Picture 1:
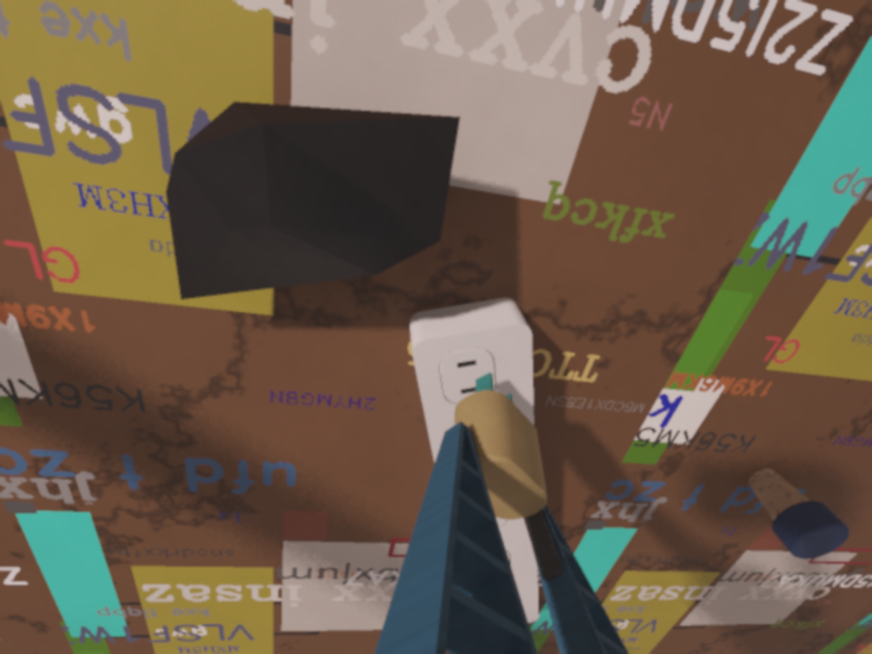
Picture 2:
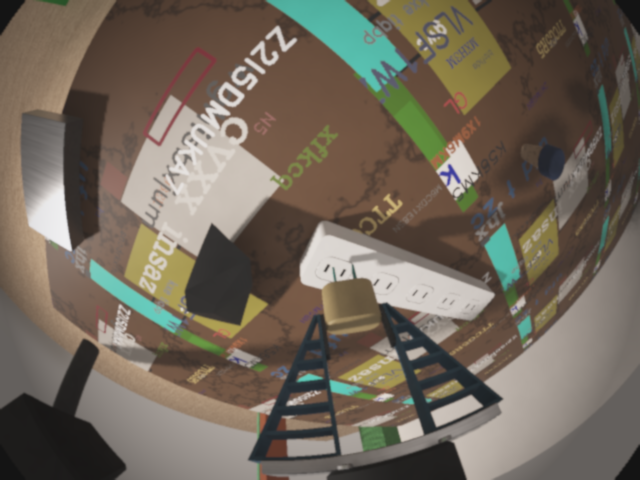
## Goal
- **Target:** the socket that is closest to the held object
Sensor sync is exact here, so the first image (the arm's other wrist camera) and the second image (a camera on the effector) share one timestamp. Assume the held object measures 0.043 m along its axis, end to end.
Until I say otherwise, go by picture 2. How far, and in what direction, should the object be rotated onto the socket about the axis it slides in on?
31 degrees clockwise

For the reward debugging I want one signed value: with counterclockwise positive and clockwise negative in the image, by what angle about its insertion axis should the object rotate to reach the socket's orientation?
-31°

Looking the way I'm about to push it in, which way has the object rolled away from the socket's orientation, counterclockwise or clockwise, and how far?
Counterclockwise, 31°.

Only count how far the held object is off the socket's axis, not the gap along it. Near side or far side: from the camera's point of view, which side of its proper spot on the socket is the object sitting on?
Near side

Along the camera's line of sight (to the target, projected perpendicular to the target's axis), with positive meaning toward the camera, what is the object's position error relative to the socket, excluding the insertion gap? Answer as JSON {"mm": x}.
{"mm": 6}

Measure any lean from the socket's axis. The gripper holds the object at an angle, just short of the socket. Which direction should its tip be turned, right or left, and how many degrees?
Left, 3 degrees

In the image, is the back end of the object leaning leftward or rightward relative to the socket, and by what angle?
Leftward, 3°

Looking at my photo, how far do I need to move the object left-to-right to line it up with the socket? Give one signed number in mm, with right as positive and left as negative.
-6 mm

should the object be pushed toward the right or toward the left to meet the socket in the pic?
toward the left

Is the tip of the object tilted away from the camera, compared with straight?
No

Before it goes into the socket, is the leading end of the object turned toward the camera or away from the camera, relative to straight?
toward
